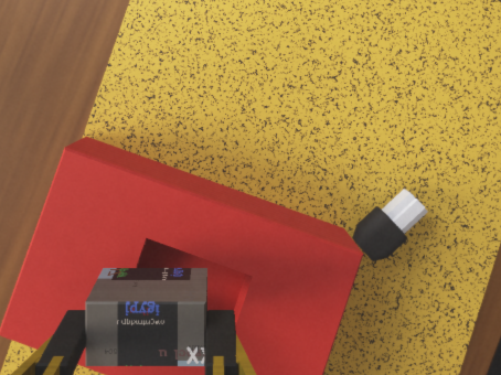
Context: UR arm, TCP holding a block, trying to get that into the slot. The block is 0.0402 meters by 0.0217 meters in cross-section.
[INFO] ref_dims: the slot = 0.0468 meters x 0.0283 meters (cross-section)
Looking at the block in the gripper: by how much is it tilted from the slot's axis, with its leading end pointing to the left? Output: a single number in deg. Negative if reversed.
+1
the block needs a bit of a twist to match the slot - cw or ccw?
cw
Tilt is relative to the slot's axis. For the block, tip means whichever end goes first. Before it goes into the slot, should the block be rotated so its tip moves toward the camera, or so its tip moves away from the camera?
It should be rotated so its tip moves away from the camera.
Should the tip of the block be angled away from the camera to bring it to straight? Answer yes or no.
yes
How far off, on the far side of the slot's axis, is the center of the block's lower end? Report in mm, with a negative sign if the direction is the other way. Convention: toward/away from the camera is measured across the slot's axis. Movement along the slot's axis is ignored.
-1.2
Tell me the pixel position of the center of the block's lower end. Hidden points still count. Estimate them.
[155, 295]
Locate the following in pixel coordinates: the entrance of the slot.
[187, 289]
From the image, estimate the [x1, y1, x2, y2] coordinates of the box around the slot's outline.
[123, 237, 252, 342]
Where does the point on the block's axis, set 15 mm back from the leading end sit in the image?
[149, 319]
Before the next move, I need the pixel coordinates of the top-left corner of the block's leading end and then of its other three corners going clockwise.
[105, 268], [206, 268], [206, 321], [105, 321]
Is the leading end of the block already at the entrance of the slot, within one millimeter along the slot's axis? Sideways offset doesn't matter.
no
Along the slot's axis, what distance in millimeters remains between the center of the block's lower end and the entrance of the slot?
11.6 mm
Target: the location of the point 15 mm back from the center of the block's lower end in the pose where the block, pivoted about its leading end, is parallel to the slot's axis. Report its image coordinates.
[148, 317]
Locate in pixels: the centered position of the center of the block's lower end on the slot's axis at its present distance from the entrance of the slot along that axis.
[185, 305]
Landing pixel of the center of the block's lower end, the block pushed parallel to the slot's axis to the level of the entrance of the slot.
[160, 280]
